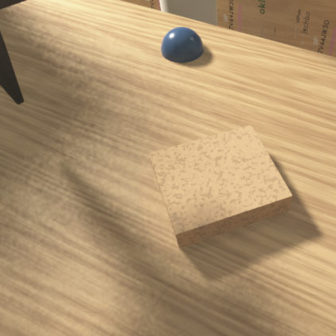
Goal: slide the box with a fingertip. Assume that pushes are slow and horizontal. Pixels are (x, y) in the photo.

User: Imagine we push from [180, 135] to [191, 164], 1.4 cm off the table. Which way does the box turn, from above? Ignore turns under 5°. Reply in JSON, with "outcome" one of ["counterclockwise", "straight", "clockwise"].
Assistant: {"outcome": "counterclockwise"}
